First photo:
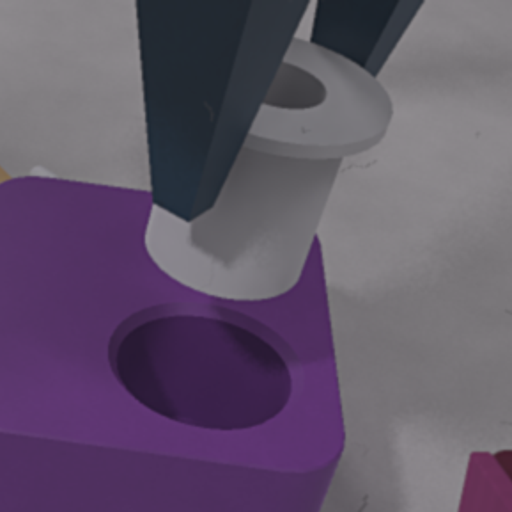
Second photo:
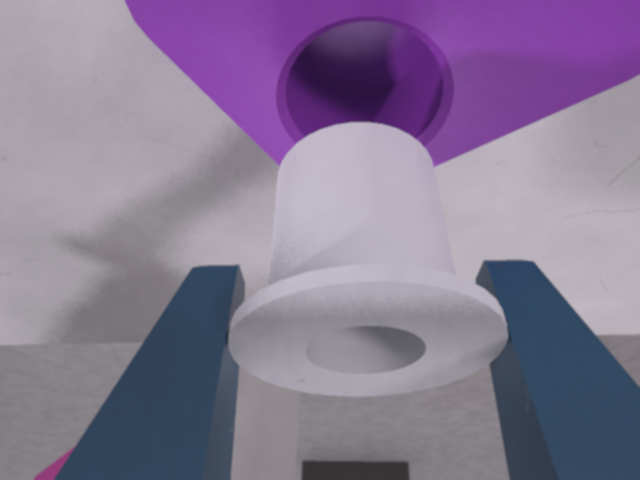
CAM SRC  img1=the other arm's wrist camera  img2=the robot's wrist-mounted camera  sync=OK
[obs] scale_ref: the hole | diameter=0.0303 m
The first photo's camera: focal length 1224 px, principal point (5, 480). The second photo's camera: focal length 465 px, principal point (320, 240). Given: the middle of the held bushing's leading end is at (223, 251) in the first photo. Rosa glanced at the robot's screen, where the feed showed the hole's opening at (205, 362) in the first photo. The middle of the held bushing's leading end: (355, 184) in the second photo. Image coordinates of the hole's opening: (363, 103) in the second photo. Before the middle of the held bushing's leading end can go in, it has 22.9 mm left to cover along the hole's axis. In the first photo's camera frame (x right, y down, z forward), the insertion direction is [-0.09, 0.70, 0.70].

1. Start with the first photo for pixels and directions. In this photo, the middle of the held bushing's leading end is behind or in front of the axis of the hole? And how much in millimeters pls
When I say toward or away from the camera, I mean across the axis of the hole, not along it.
in front, 1.3 mm

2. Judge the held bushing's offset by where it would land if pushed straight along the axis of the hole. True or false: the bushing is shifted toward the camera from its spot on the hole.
True

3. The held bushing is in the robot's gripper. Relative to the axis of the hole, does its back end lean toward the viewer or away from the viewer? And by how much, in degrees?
away, 1 deg

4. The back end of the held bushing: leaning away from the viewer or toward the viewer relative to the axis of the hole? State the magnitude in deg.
away, 1 deg

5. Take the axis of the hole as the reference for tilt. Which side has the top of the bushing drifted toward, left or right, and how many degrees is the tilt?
Right, 3°

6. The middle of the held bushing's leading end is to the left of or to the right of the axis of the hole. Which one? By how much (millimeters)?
left, 1.8 mm

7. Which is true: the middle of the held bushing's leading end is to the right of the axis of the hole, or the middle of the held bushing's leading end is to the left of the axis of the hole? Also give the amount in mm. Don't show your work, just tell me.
left, 1.8 mm
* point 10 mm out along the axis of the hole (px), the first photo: (218, 315)
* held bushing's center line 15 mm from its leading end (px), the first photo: (249, 166)
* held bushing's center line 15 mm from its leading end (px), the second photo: (359, 262)
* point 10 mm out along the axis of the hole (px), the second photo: (364, 137)
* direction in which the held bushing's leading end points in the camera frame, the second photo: [0.00, -0.80, 0.59]
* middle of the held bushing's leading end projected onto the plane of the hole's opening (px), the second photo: (353, 99)
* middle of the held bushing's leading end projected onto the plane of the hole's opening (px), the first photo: (194, 364)
